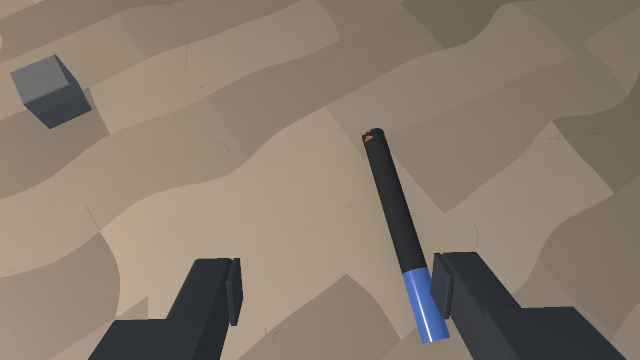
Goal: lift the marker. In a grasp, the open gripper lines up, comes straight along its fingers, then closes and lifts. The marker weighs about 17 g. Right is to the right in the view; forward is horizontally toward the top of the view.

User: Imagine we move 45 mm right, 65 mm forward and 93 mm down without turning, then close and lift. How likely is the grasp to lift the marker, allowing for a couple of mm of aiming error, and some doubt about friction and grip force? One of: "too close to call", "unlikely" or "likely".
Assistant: too close to call

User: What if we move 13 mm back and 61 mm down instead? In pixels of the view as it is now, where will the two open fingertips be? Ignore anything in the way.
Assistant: (259, 333) and (400, 329)

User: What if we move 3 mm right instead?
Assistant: (250, 278) and (439, 272)

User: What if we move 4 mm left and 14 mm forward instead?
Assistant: (232, 239) and (415, 234)

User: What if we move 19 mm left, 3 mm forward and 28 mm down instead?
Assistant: (207, 283) and (367, 279)
